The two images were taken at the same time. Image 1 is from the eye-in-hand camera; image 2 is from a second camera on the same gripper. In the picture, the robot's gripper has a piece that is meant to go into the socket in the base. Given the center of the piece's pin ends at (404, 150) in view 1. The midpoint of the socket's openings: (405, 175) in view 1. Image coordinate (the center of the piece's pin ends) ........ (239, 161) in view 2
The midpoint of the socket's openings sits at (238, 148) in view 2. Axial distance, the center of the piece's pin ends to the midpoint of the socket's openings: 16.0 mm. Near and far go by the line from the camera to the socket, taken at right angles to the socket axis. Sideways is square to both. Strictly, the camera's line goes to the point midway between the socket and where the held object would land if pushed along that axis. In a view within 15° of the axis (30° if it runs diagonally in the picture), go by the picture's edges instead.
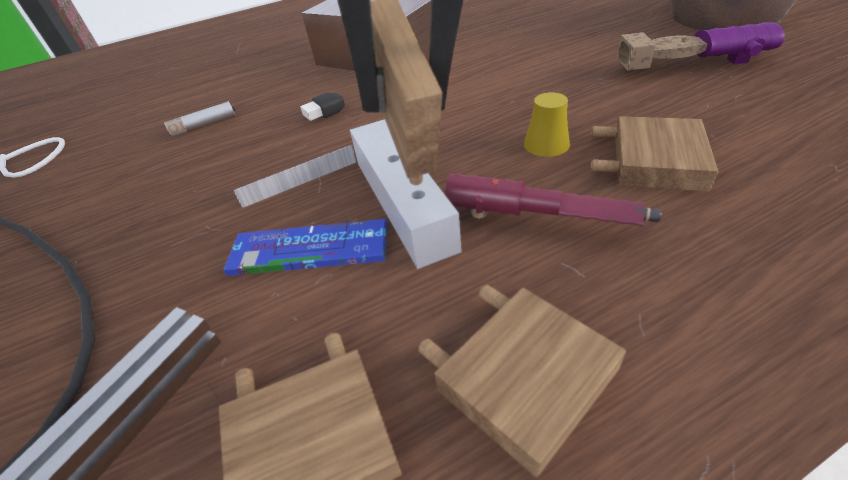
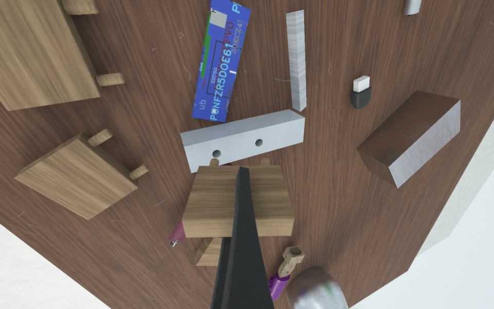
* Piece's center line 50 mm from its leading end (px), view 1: (400, 50)
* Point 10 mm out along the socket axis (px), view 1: (401, 157)
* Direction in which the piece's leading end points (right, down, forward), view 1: [-0.02, 0.45, 0.89]
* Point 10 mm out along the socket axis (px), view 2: (243, 154)
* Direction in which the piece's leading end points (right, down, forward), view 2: [-0.03, -0.52, 0.85]
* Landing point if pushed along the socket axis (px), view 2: (232, 150)
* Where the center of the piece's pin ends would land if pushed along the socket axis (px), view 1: (409, 181)
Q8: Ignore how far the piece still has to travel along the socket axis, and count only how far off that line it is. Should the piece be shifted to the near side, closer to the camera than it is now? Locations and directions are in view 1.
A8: No
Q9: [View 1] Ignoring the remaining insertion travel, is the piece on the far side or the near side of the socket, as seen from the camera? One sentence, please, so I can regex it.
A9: It is on the near side.
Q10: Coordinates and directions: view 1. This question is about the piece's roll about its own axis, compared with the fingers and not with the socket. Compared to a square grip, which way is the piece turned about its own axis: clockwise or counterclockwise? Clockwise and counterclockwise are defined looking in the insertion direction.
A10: Counterclockwise
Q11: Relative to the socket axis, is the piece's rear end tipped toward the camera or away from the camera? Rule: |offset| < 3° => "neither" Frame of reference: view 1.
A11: Toward
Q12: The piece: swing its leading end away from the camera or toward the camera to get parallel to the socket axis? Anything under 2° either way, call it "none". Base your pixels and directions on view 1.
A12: Toward
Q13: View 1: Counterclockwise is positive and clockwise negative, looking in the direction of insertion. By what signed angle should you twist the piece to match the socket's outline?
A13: +5°
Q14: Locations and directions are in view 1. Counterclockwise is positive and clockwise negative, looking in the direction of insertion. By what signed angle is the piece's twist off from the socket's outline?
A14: -5°
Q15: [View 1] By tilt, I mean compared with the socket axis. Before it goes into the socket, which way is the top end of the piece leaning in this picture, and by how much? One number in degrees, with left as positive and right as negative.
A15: -5°
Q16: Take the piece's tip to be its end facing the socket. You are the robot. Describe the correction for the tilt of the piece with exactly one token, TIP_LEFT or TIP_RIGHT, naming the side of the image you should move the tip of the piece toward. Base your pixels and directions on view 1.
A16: TIP_RIGHT
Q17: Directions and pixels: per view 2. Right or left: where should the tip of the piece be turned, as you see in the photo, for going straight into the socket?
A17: left
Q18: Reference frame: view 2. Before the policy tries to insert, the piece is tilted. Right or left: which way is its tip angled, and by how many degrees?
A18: Right, 18 degrees
